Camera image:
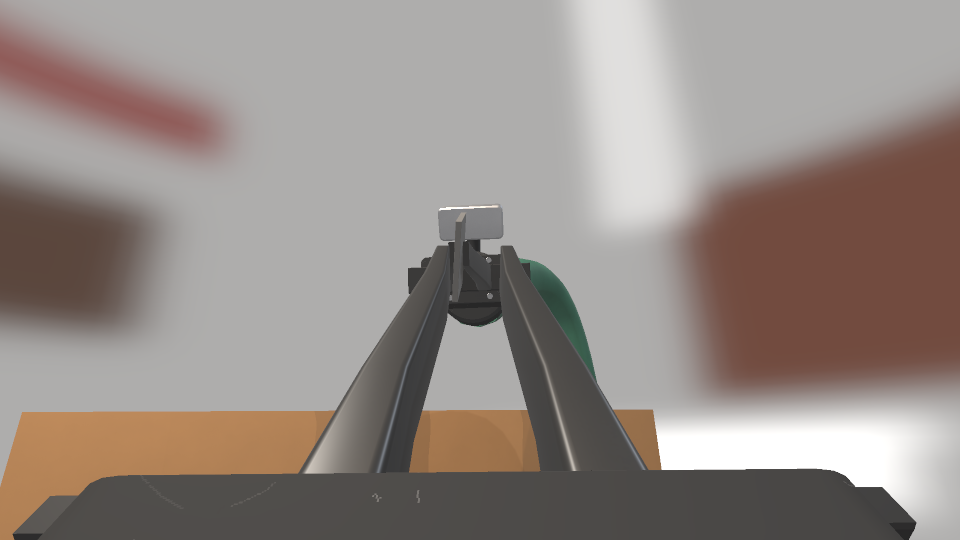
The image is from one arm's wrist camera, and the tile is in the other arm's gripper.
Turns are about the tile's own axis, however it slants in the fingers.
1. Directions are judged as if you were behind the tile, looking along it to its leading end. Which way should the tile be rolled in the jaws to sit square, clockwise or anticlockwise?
clockwise

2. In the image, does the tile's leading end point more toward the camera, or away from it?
toward
